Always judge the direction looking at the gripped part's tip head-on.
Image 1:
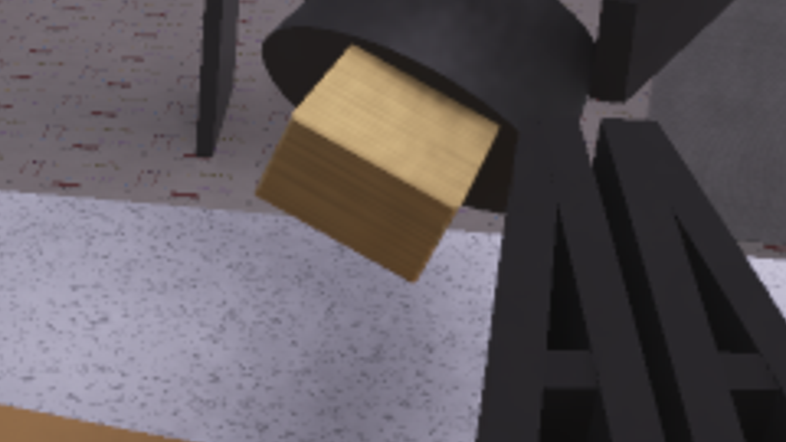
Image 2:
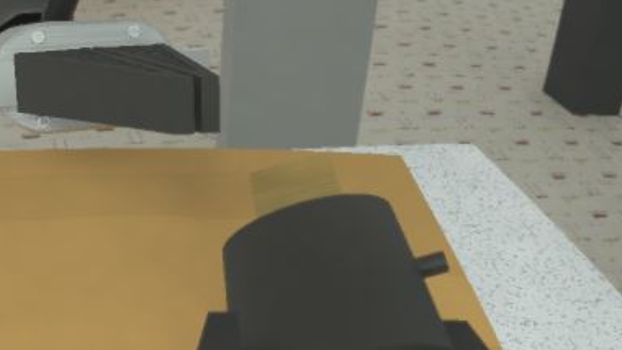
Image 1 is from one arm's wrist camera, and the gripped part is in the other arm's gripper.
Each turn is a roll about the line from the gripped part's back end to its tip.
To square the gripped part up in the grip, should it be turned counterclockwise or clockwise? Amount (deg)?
counterclockwise, 21°
